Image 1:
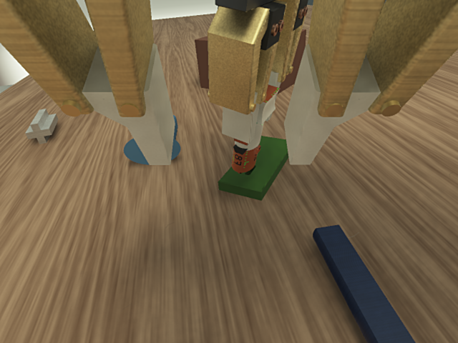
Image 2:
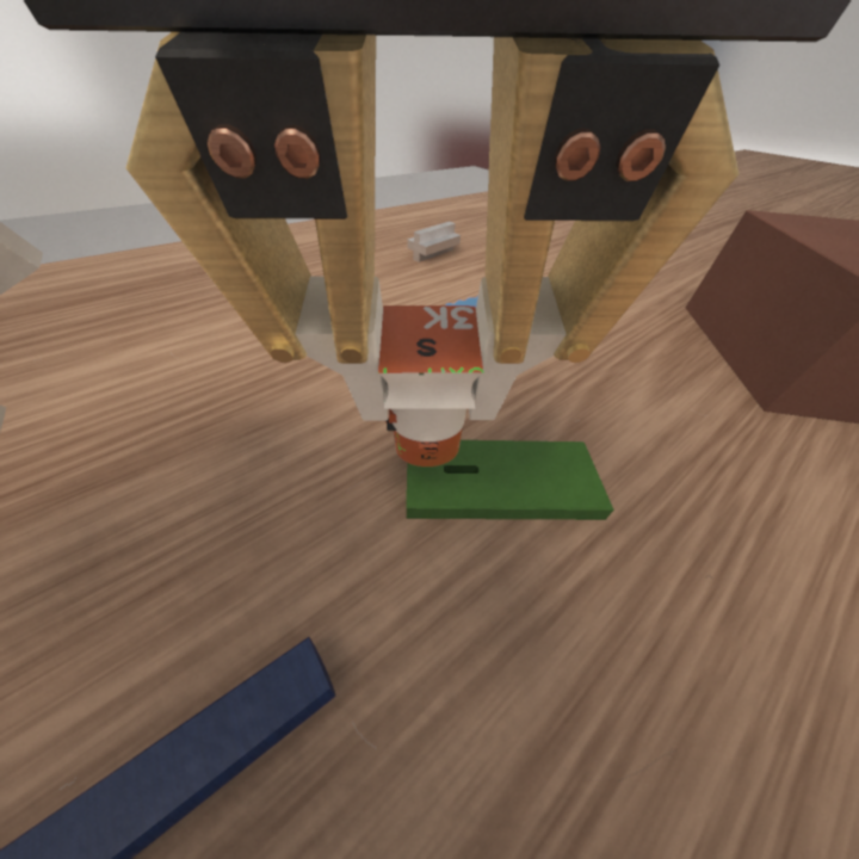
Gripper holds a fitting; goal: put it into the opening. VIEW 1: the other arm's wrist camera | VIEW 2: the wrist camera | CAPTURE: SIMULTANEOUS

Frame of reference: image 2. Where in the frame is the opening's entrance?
[461, 469]

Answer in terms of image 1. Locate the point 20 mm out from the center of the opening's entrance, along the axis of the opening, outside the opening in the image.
[249, 148]

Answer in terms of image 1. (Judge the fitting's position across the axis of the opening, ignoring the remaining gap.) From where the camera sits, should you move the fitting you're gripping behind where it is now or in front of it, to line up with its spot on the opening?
Behind

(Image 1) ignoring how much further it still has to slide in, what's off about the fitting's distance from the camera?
it's too close

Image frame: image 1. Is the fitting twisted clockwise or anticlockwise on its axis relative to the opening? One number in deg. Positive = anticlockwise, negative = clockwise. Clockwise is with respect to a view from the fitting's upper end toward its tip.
0.0

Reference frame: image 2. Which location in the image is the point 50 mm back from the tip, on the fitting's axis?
[429, 375]

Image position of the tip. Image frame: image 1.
[242, 168]

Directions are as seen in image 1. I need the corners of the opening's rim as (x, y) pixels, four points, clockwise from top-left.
[251, 164], [256, 165], [249, 175], [244, 174]

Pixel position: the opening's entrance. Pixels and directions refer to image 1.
[250, 169]

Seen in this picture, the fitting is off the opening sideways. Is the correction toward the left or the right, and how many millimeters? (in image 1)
Toward the right, 6.2 mm

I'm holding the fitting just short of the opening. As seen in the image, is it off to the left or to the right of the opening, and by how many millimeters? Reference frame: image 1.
To the left, 6.2 mm

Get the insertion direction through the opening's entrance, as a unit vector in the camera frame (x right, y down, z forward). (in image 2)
[-0.05, 0.69, 0.73]

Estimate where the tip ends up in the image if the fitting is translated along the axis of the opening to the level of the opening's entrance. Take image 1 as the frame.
[243, 180]

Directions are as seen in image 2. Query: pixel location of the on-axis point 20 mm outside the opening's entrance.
[467, 439]

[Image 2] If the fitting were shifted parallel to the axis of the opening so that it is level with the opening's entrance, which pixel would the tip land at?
[425, 470]

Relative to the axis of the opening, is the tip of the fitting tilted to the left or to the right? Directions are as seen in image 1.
left

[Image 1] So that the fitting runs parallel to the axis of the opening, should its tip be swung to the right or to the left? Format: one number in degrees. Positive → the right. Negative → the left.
10.2

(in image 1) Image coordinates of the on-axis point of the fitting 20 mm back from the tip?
[246, 147]

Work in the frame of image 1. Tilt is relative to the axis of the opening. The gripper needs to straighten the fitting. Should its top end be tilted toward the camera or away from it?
away

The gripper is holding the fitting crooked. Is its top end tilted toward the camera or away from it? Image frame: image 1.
toward

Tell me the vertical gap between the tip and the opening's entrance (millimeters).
11.0 mm

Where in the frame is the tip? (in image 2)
[427, 454]

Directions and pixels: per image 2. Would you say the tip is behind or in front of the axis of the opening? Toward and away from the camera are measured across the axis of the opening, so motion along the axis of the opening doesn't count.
in front

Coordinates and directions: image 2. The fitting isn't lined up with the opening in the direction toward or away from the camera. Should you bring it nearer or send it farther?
Farther
